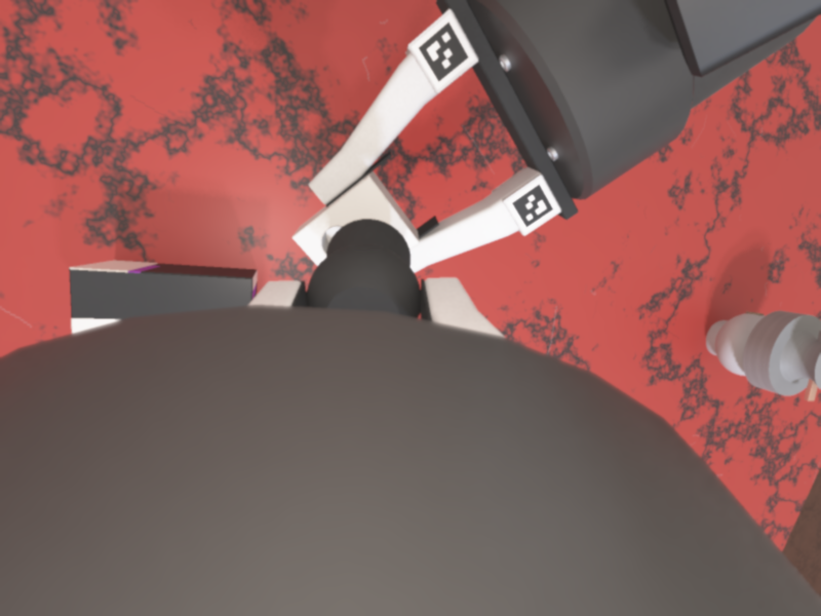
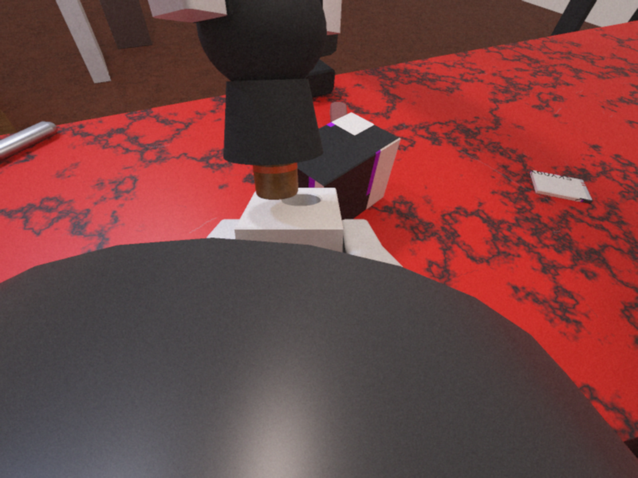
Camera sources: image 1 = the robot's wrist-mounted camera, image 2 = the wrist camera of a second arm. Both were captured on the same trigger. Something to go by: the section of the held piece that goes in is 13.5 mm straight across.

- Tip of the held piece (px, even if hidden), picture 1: (370, 248)
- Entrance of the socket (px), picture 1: (339, 244)
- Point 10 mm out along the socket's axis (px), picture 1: (336, 253)
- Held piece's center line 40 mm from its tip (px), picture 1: (365, 295)
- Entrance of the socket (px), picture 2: (301, 198)
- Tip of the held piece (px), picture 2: (277, 193)
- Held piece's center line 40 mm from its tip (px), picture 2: (264, 45)
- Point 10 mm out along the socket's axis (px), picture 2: (300, 170)
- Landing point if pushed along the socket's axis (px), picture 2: (278, 208)
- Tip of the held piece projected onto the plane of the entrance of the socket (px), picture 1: (371, 243)
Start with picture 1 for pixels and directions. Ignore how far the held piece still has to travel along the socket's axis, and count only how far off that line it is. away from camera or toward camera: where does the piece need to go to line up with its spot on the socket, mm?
away from camera, 4.1 mm
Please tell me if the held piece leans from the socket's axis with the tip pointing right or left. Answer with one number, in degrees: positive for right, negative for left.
-1
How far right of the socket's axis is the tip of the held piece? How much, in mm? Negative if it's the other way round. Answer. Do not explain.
11.5
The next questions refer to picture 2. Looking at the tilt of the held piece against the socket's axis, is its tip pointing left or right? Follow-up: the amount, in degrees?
Right, 2°
